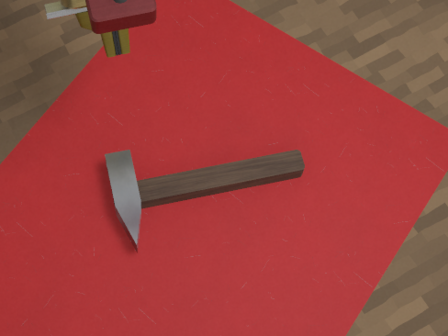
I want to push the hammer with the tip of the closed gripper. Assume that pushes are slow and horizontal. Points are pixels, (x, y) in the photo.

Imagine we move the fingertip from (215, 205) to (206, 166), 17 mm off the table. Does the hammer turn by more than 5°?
Yes

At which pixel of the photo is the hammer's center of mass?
(135, 191)
